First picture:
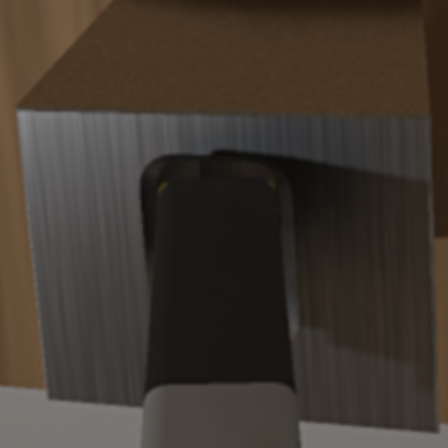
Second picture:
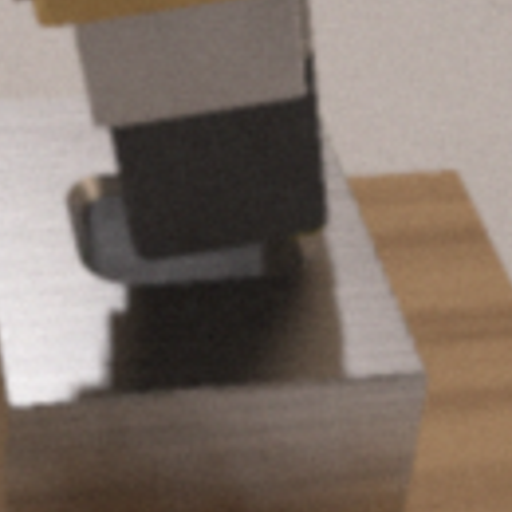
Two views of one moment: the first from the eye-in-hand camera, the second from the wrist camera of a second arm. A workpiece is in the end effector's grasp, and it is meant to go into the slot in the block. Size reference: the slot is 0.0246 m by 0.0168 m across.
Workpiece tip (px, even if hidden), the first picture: (217, 245)
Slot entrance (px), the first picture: (218, 253)
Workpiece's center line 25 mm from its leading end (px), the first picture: (220, 428)
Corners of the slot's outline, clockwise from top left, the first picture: (151, 166), (275, 170), (285, 340), (164, 332)
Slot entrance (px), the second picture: (193, 222)
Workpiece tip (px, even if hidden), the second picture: (225, 201)
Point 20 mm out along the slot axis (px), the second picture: (204, 80)
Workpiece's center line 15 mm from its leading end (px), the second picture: (212, 115)
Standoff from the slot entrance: 3.4 mm
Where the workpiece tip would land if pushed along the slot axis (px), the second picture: (222, 224)
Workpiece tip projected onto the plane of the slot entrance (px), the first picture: (222, 230)
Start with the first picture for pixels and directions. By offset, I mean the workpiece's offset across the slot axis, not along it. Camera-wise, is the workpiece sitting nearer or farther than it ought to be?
nearer
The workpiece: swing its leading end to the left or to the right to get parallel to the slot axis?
Right
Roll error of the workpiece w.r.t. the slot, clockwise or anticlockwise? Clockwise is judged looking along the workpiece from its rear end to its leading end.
Clockwise
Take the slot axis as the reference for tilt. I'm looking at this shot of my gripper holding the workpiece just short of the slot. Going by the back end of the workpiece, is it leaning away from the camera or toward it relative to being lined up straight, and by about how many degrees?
Away from the camera, 7.6°
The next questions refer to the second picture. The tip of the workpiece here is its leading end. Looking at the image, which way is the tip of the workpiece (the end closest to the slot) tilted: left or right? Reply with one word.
right
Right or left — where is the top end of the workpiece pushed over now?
It is pushed over to the left.
